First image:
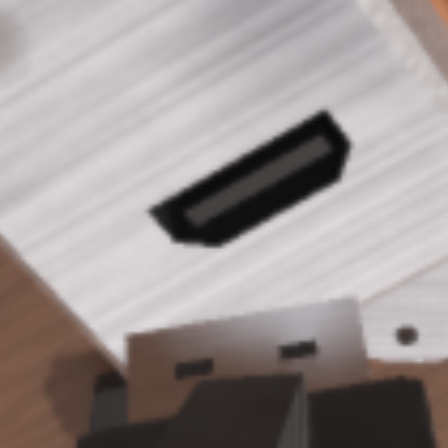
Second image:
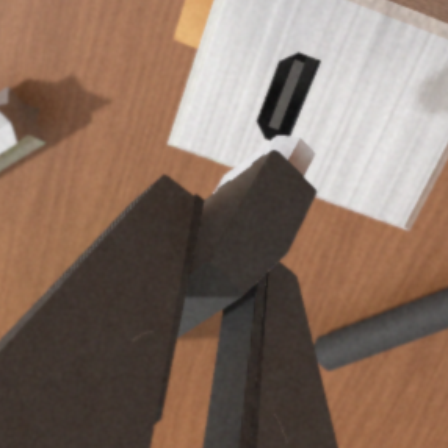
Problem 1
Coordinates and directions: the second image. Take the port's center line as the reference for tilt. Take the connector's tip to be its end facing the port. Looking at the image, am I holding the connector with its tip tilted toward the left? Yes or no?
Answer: No
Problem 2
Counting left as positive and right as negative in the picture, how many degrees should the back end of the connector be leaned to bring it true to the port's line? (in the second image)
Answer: -8°
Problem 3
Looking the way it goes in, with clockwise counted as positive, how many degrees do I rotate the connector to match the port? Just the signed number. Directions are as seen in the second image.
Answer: -26
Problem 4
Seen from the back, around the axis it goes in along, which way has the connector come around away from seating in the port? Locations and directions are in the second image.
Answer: Clockwise
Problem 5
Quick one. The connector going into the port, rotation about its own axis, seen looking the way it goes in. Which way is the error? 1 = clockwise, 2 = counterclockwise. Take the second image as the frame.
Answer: 1
